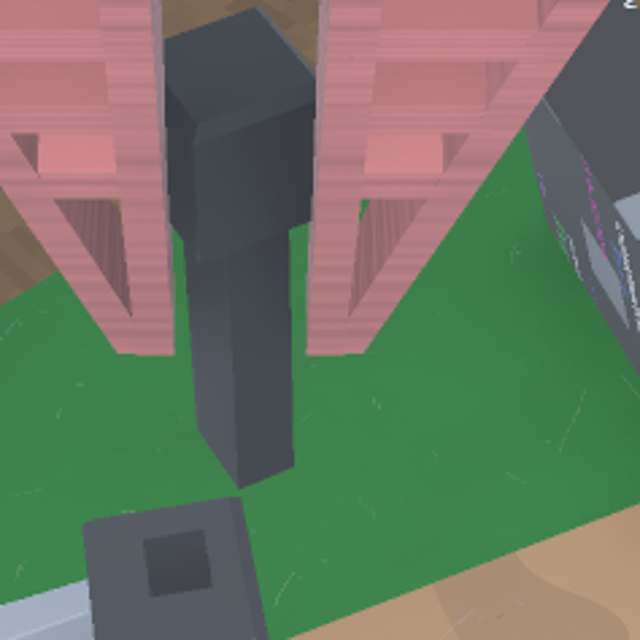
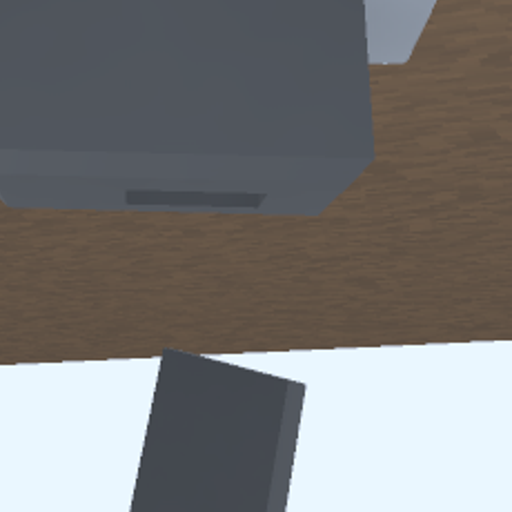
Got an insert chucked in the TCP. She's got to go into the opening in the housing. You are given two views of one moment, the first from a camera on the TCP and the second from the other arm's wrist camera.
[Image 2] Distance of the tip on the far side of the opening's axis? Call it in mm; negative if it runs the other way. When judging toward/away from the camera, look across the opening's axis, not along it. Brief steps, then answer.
Image 2: tip at (235, 365), opening at (194, 199)
Image 1: tip at (245, 447), opening at (177, 562)
Let g be the gap along the axis, d the offset away from image 2's camera, and s the offset to the right in image 2
s ≈ 2.7 mm
In image 2 it looks 11.1 mm out along the axis: 0.99 g + 0.15 d = 11.1
In image 1 it looks 8.4 mm across the axis (right is positive): 1.0 d - 0.06 s = 8.4
Solving: g = 9.9 mm, d = 8.6 mm
Answer: +8.6
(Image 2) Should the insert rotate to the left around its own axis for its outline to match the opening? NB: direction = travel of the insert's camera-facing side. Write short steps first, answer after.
Across its tip, its midline runs from (176, 349) to (297, 382)
Matched to the opening, that would run from (173, 349) to (298, 382)
So it's rolled about 19° to the left
Answer: No
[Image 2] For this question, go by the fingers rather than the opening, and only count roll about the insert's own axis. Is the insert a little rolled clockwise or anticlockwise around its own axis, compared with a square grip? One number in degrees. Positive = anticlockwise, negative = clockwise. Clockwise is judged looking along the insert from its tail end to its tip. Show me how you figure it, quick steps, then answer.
Across its tip, its midline runs from (176, 349) to (297, 382)
Square in the fingers, that would run from (174, 349) to (297, 381)
So it's rolled about 27° anticlockwise
Answer: +27
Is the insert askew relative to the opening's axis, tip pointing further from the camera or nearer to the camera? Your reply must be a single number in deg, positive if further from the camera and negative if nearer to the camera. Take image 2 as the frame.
-2
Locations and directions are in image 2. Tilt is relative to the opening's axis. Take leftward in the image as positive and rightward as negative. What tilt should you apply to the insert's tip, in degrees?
12°
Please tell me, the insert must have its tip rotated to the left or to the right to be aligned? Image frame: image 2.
To the left.
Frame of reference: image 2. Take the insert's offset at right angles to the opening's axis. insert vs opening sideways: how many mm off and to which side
2.7 mm, right
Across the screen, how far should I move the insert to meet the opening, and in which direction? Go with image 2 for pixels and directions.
2.7 mm to the left
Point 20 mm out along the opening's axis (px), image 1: (147, 395)
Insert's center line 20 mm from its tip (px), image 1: (237, 295)
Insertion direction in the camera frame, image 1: [0.12, 0.72, 0.69]
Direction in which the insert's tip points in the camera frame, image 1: [0.03, 0.57, 0.82]
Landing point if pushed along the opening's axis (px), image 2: (233, 217)
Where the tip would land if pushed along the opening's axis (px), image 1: (256, 528)
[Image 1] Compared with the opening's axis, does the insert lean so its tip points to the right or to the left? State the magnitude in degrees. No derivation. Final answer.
3° left
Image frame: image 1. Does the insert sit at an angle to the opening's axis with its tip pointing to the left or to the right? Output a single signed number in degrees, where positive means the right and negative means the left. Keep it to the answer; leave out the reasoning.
-3
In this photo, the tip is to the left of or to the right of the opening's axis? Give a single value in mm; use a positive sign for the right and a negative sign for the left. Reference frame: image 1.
+8.3
